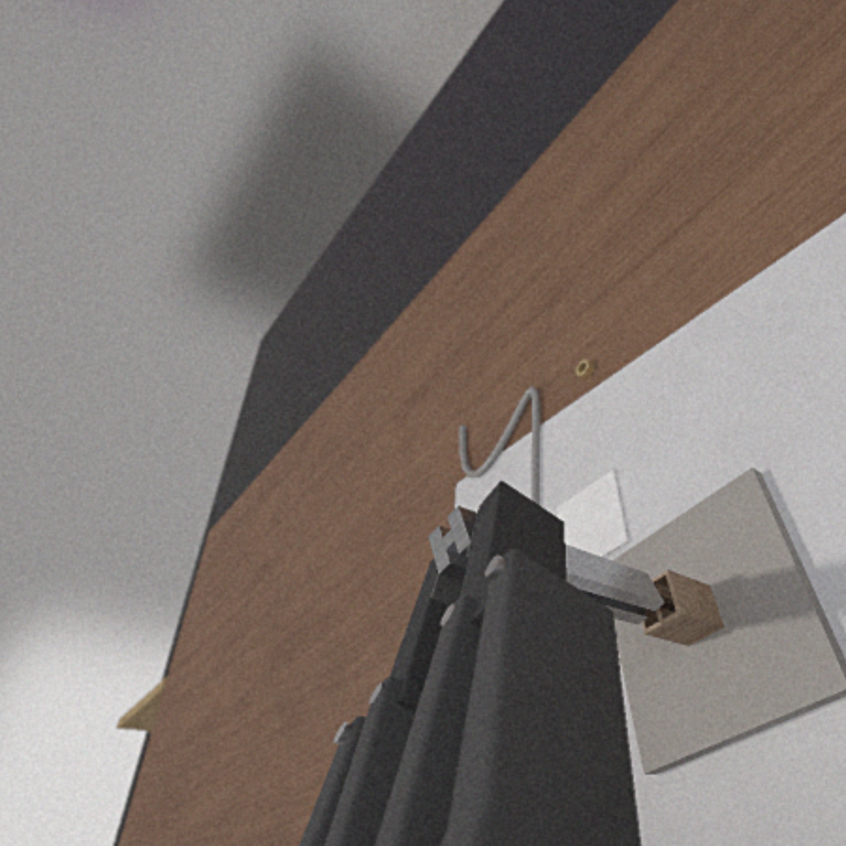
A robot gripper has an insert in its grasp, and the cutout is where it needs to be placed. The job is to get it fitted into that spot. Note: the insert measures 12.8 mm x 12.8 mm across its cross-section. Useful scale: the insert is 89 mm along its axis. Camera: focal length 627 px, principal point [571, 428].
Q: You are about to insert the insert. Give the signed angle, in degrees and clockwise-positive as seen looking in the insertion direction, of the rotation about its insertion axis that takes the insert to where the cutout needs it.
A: +12°

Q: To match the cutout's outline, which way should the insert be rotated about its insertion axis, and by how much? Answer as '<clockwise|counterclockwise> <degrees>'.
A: clockwise 12

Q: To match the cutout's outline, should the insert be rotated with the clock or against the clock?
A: with

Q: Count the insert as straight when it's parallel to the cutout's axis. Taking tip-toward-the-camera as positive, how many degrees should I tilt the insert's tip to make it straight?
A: 7 degrees
